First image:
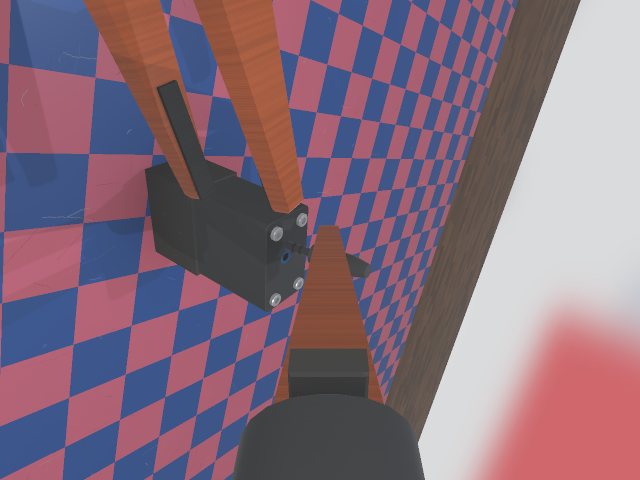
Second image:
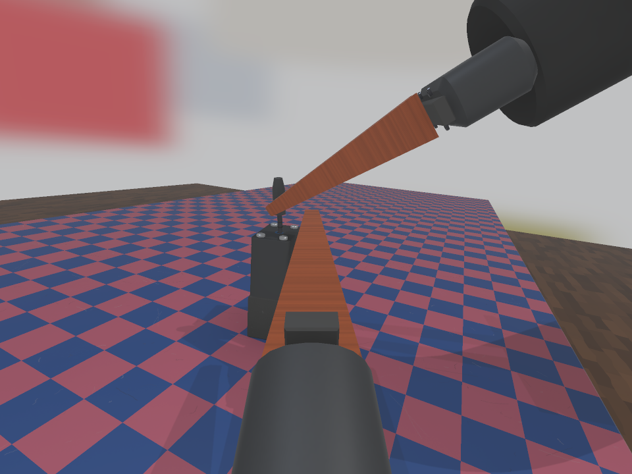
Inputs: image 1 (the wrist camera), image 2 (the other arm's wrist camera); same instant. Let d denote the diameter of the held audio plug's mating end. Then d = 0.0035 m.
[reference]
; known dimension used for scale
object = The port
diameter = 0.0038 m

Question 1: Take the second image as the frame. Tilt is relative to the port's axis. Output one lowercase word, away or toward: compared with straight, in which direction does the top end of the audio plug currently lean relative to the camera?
toward

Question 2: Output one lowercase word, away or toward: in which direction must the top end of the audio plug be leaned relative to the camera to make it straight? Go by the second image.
away

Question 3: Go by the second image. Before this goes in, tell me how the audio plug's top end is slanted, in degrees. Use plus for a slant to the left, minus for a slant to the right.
+5°

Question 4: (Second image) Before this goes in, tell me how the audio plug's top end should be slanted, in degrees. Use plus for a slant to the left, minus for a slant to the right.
-5°

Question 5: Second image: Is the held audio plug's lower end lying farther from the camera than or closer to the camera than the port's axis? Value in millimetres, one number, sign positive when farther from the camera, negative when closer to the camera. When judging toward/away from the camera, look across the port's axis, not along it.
-8.9

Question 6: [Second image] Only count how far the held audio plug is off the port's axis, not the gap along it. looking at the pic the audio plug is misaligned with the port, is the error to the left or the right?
to the right

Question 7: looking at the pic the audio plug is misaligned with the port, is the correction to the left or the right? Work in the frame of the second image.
to the left
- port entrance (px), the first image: (285, 256)
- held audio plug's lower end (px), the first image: (285, 245)
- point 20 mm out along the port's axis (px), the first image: (322, 275)
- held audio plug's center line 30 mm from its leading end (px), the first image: (347, 264)
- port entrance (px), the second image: (279, 232)
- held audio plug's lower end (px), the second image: (280, 232)
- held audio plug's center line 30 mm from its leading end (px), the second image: (278, 191)
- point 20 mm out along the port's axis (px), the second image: (280, 205)
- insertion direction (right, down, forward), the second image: [-0.08, 0.96, 0.27]
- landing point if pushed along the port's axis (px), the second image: (280, 235)
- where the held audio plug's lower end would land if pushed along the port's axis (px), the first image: (281, 243)

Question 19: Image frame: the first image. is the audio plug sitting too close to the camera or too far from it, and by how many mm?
too close to the camera, 7.7 mm

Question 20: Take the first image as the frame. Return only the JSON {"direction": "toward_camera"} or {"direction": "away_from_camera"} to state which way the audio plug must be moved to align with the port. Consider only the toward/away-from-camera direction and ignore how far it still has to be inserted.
{"direction": "away_from_camera"}
